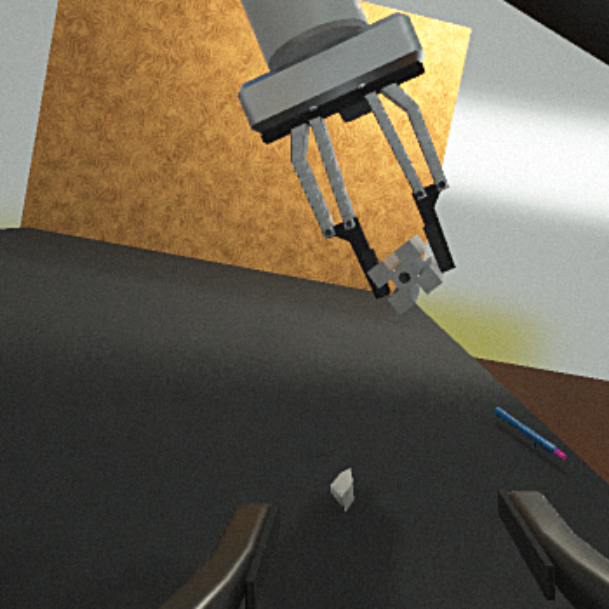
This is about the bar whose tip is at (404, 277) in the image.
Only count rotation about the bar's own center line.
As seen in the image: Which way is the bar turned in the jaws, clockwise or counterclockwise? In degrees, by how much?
counterclockwise, 16°

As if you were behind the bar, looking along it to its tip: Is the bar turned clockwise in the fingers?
yes

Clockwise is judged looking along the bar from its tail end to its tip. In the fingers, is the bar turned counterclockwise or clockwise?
clockwise

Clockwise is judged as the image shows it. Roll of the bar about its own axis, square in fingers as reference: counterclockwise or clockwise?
counterclockwise
